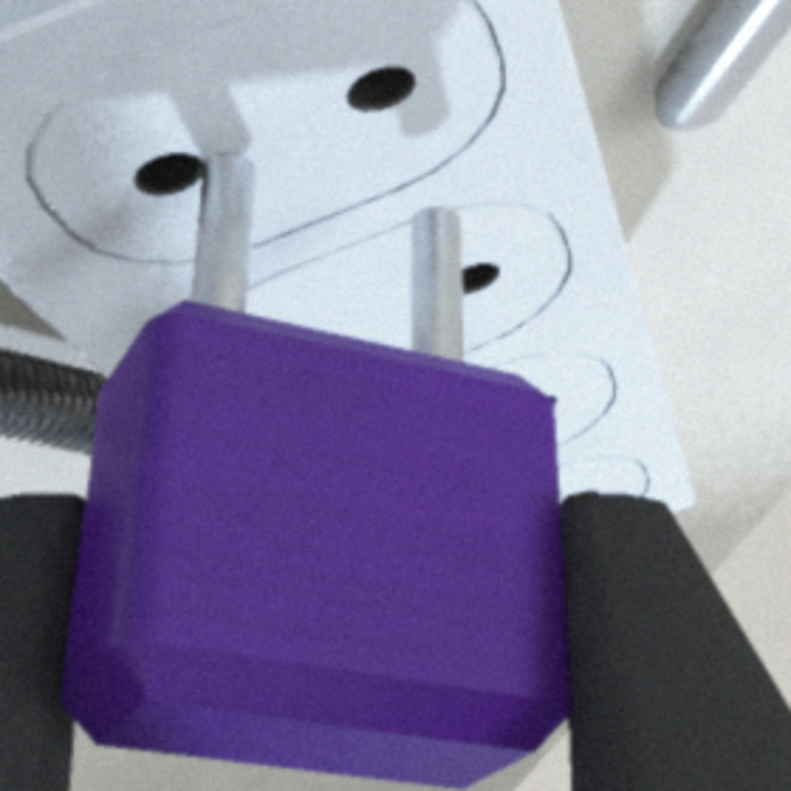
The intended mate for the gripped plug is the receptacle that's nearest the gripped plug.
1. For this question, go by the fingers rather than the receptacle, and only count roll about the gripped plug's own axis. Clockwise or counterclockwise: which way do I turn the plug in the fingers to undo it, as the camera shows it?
counterclockwise
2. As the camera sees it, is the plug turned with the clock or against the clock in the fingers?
with
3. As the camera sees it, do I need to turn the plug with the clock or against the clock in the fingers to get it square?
against
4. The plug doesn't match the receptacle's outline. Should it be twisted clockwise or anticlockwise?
anticlockwise
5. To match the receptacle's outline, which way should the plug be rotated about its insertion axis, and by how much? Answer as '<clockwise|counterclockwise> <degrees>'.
counterclockwise 39
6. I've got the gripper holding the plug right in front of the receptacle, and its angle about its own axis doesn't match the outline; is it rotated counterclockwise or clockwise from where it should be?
It's rotated 39° clockwise from where it should be.
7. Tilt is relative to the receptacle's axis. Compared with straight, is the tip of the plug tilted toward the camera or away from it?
The tip is tilted 3° away from the camera.
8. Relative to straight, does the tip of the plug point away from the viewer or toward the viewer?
away
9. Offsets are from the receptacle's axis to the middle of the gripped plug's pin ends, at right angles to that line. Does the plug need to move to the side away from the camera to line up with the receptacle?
No
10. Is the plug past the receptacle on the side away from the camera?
Yes
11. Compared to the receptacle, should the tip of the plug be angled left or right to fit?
Left.
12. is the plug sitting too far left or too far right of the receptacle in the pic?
too far right
